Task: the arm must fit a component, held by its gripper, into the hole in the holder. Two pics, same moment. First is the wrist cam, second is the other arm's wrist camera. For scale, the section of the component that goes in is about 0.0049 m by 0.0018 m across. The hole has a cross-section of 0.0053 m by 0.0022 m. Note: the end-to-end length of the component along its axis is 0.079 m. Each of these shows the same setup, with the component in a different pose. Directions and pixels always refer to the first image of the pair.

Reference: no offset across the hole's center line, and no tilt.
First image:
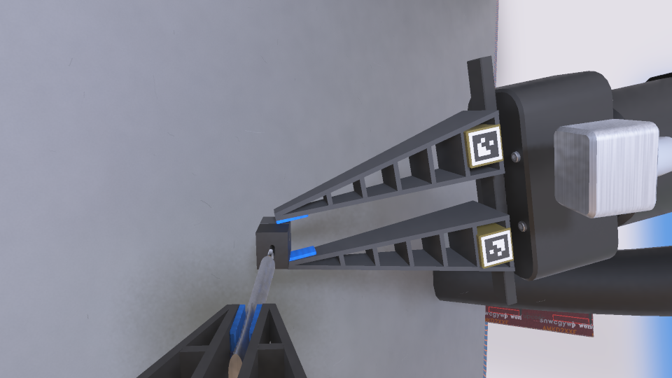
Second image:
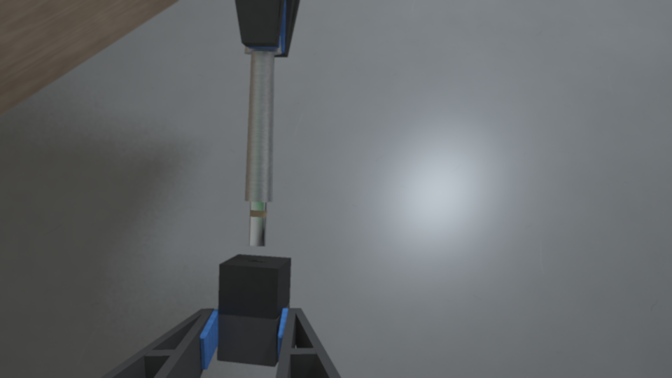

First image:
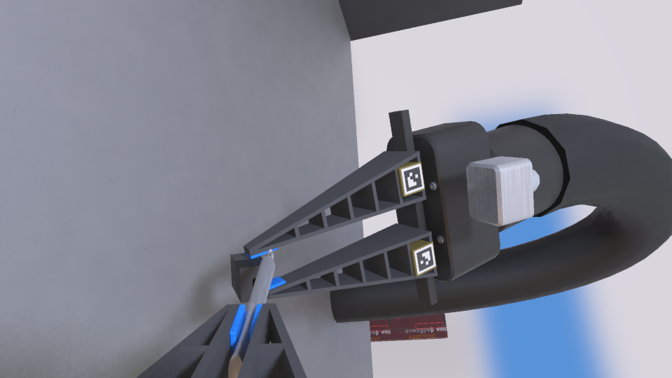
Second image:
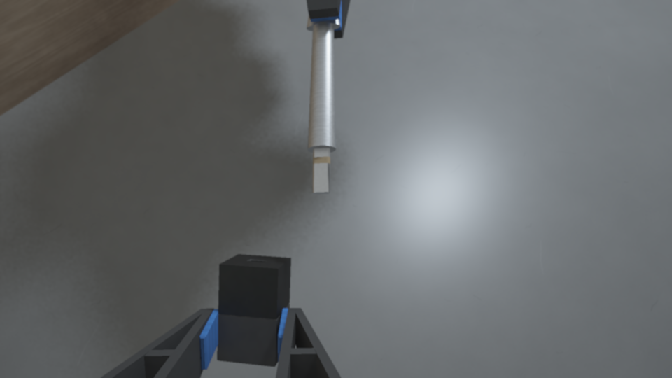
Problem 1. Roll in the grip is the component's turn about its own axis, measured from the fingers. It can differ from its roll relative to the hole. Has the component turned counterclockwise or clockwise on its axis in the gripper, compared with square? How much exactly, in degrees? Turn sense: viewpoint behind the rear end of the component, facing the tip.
0 deg
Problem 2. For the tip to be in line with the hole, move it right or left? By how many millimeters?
left, 2.6 mm
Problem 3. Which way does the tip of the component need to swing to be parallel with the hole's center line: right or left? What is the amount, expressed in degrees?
left, 20 deg
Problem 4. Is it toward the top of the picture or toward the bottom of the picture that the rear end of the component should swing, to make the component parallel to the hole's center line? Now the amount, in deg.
up, 5 deg
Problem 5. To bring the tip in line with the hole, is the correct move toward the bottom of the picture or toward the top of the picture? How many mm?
down, 18.5 mm
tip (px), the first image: (271, 254)
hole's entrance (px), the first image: (255, 283)
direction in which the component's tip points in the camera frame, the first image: [-0.06, -0.18, 0.98]
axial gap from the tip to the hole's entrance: 20.4 mm

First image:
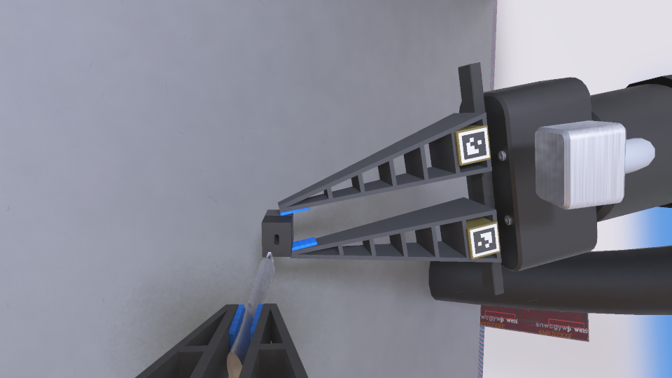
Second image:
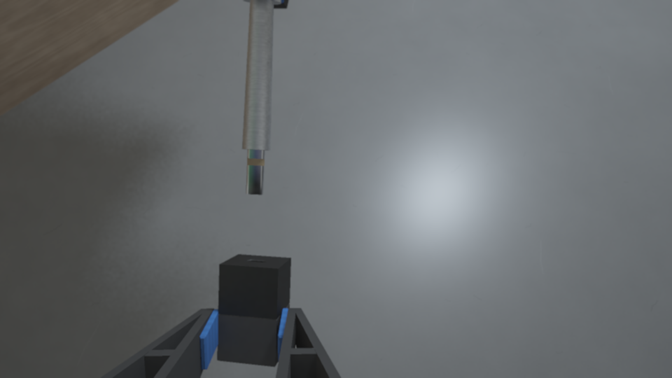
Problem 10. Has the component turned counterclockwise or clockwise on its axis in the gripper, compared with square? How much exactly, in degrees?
counterclockwise, 12 deg
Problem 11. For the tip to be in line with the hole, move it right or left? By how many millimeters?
right, 0.5 mm
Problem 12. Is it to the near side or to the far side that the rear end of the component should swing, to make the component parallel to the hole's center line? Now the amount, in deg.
far side, 1 deg
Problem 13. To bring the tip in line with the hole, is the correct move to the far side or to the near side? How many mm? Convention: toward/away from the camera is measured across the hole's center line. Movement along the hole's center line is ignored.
near side, 1.8 mm
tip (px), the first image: (270, 257)
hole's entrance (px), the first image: (276, 240)
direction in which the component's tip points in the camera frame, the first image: [-0.06, -0.16, 0.98]
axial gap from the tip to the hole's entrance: 18.9 mm

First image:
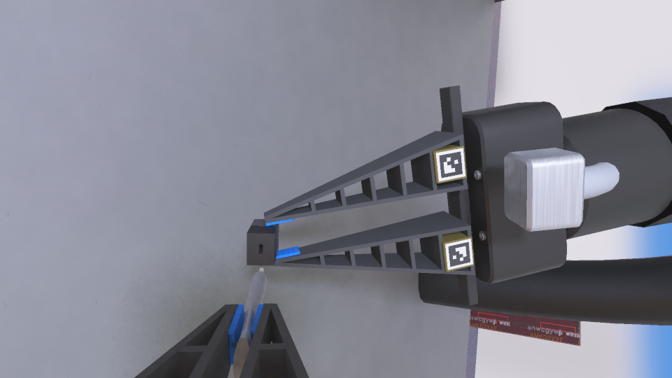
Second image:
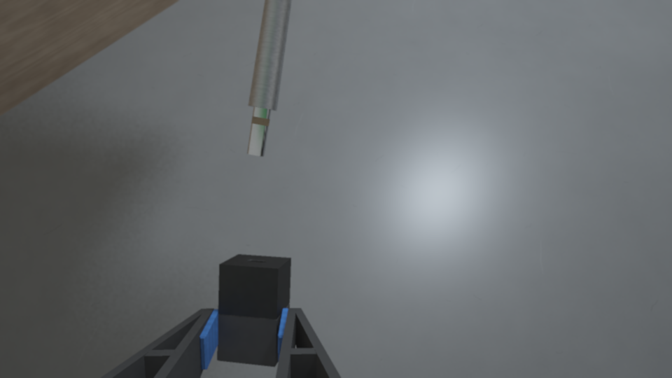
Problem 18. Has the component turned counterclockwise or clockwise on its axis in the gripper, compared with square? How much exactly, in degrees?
clockwise, 6 deg
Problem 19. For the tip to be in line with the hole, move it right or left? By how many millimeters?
left, 3.7 mm
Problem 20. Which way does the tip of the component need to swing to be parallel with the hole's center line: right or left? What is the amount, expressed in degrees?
right, 1 deg
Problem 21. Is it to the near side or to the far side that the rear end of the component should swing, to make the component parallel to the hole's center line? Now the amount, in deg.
far side, 9 deg
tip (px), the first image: (261, 273)
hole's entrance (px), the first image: (260, 249)
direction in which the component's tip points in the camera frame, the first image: [-0.13, -0.04, 0.99]
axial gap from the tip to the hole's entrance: 30.0 mm
